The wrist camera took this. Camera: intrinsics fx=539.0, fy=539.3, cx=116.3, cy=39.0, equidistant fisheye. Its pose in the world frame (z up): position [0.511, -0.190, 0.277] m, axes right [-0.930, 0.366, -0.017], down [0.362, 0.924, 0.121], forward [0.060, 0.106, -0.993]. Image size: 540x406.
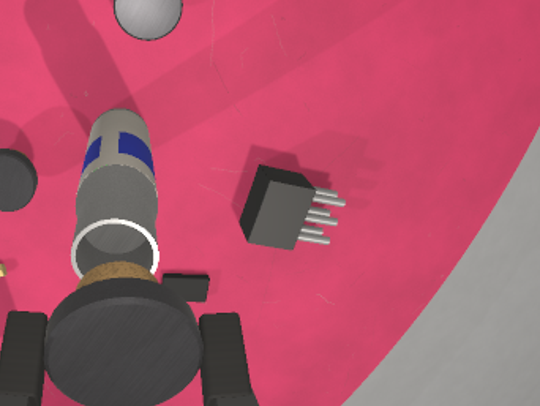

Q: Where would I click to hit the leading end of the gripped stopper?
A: (118, 297)

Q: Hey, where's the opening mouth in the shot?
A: (114, 257)

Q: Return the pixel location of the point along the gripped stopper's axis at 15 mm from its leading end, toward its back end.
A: (121, 334)

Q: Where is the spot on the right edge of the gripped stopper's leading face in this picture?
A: (161, 296)

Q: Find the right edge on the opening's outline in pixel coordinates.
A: (153, 258)

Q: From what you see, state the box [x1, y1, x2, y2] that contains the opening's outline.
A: [75, 223, 153, 289]

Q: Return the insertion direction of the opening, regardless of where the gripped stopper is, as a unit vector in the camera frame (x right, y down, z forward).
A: [0.02, -0.12, 0.99]

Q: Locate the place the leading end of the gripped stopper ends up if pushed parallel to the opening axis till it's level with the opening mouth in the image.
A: (119, 231)

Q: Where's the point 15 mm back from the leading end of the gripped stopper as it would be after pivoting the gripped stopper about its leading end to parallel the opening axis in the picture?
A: (117, 334)

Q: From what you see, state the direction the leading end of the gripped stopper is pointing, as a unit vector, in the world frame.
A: [0.06, -0.03, -1.00]

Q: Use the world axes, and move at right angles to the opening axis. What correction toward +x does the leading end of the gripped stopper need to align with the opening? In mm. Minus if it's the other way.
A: +5

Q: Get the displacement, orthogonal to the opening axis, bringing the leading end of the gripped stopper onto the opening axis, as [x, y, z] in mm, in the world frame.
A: [4.9, 8.0, 0.0]

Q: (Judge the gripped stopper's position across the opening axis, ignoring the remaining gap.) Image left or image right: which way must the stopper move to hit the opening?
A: Image left

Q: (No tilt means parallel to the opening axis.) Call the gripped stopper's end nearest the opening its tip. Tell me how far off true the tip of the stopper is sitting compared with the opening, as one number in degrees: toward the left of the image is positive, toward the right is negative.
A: 4°

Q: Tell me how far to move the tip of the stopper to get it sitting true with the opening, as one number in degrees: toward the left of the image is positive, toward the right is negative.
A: -4°

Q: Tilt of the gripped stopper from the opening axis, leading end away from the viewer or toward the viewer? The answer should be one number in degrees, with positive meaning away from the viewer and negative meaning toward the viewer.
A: 0

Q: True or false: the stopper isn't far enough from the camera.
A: True
